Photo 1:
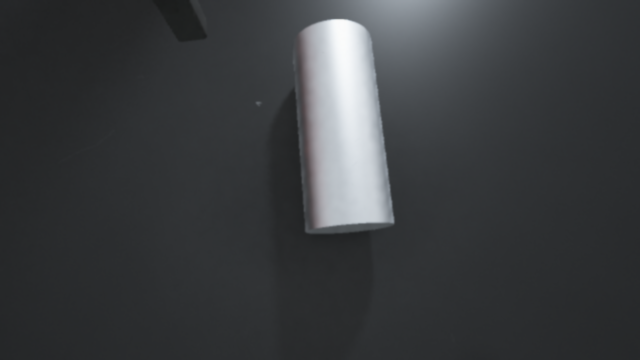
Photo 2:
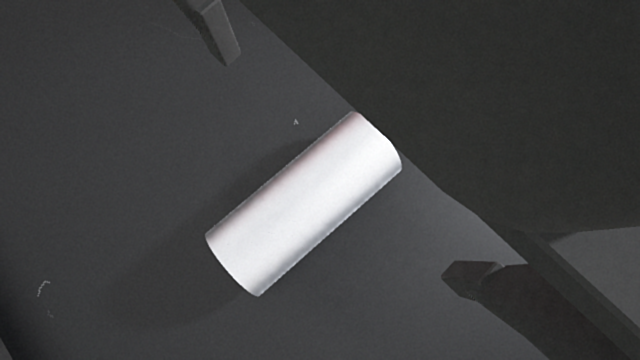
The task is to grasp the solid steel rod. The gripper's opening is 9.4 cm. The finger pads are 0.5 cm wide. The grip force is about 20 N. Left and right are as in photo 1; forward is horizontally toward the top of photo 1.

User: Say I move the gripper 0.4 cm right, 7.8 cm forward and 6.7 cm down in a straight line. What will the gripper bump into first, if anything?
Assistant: Nothing
